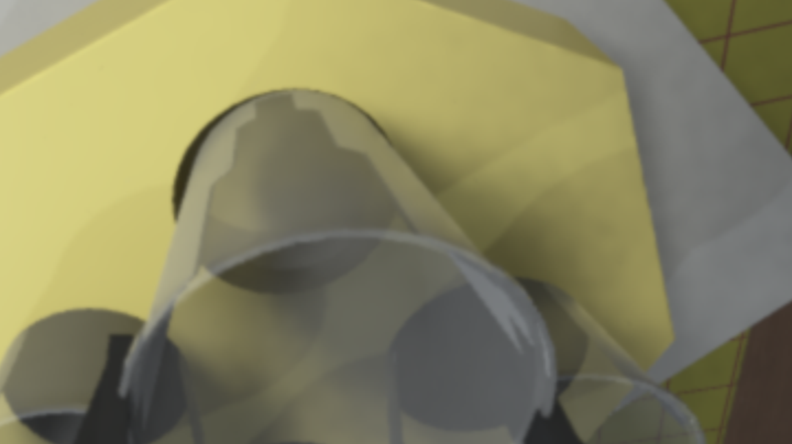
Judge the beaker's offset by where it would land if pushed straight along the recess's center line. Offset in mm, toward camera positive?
3.5 mm
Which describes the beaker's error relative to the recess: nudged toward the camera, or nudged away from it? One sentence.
It's nudged toward the camera.
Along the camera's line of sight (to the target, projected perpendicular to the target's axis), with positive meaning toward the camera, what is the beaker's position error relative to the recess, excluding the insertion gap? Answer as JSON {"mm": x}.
{"mm": 3.5}
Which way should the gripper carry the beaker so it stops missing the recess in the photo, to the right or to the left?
It should carry it to the left.
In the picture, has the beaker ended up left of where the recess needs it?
No
